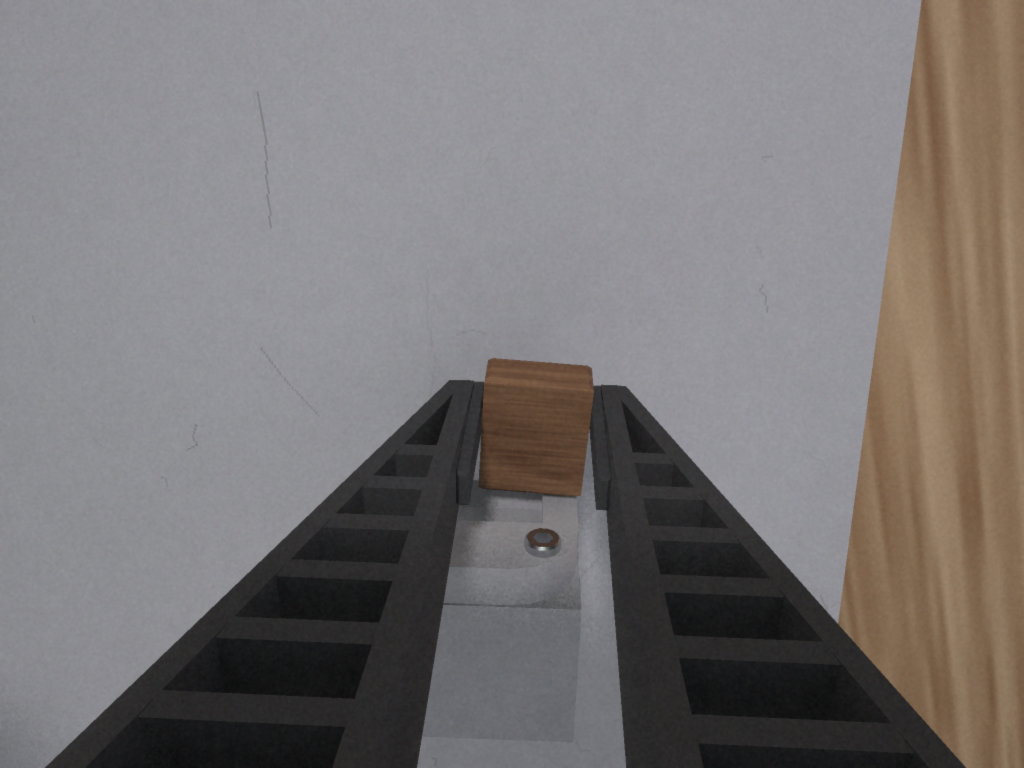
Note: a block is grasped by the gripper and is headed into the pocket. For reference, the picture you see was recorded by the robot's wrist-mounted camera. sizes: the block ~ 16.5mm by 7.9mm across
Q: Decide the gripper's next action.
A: Swing the block's rear end 3 degrees to the left and 2 degrees away from the viewer, pivoting on its leading end. Move the block 8.2 mm to the left and 3.1 mm toward the viewer. Then push it straight in.
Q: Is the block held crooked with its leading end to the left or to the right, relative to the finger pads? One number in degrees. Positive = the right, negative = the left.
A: -3
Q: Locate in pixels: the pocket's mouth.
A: (479, 499)
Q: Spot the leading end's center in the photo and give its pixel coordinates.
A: (529, 481)
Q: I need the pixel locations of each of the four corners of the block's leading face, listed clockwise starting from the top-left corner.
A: (486, 467), (574, 474), (575, 496), (483, 489)
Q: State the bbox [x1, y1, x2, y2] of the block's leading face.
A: [483, 467, 575, 496]
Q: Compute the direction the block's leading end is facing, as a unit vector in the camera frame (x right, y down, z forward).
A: [-0.07, 0.89, 0.45]
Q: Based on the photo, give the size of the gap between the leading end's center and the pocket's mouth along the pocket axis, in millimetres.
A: 1.6 mm
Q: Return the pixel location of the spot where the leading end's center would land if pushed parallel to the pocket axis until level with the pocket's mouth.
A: (529, 489)
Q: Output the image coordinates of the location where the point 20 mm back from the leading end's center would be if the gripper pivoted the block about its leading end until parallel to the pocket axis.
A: (533, 371)
